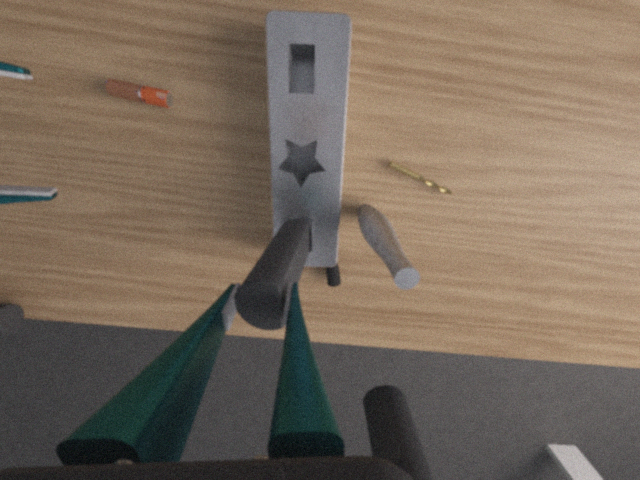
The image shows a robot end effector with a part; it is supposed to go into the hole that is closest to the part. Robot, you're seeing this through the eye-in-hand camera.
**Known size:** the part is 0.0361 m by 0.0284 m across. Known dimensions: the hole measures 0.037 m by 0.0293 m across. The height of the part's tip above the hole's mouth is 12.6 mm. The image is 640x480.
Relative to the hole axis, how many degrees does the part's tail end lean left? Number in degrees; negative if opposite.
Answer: +8

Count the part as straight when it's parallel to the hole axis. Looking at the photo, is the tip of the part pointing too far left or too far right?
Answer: It's pointing too far right.

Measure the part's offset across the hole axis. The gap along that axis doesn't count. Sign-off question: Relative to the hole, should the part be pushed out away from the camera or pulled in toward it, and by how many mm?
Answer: Out away from the camera, 4.0 mm

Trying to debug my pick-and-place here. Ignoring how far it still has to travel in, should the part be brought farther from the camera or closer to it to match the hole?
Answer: Farther

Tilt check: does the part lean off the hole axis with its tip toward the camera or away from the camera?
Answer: Toward

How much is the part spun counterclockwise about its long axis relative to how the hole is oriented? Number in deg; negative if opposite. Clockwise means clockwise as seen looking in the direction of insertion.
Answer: +2

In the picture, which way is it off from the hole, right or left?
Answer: left

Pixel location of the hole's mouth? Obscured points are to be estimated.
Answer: [300, 235]

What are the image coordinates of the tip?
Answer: [298, 236]

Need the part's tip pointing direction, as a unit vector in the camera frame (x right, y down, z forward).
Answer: [0.11, -0.40, 0.91]

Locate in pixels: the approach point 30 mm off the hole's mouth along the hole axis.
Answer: [299, 248]

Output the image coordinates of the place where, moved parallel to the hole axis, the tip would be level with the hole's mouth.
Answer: [298, 231]

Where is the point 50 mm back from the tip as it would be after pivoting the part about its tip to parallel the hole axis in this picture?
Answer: [294, 261]
